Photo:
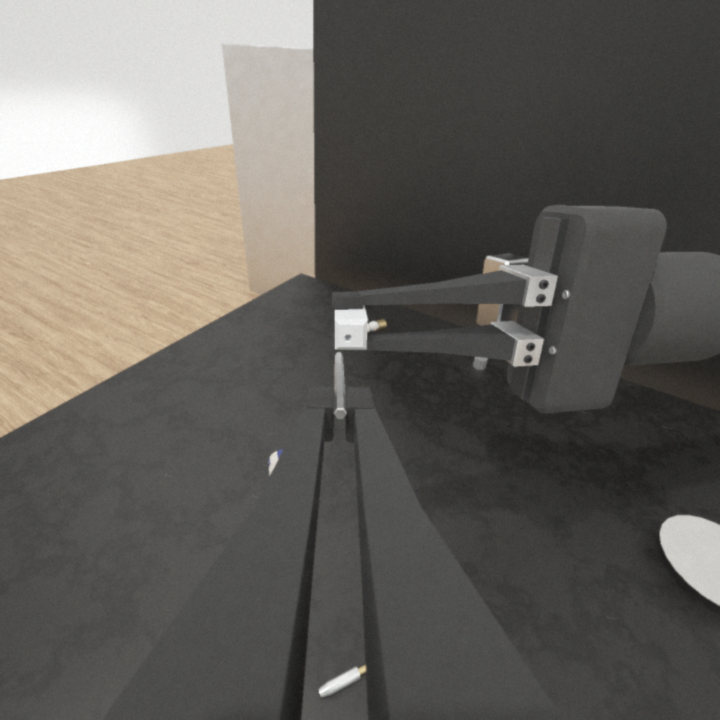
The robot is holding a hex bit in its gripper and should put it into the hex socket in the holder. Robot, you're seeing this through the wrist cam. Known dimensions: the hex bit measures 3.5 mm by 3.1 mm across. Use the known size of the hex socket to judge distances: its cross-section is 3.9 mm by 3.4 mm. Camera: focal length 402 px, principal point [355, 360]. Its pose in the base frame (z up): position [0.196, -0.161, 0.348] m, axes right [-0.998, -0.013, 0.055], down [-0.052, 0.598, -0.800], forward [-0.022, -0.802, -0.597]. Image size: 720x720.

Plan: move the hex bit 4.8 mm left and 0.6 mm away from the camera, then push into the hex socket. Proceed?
Not yet. That move goes the wrong way. Tilt the hex bit's tail end 12 degrees away from the camera, pivoting on its tip. Move the hex bit 4.8 mm right and 0.6 mm away from the camera. Then guide it straight in.

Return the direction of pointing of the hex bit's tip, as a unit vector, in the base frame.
[0.04, -0.91, -0.42]

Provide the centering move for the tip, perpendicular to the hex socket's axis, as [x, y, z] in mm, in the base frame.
[-4.8, -0.2, -0.2]

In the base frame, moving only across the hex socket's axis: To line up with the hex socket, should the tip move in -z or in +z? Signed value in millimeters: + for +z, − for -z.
-0.2

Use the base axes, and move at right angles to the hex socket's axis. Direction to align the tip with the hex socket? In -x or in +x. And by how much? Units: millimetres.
-x, 4.8 mm

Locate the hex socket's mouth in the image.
[347, 338]

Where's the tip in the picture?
[338, 355]

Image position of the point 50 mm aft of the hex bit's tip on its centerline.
[339, 384]

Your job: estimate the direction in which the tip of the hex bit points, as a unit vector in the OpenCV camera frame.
[-0.05, -0.21, 0.98]

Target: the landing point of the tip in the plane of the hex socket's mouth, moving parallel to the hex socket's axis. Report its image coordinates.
[338, 337]

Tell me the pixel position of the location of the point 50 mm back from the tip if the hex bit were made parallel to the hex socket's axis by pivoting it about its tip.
[339, 412]

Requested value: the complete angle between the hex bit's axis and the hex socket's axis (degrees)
12 degrees
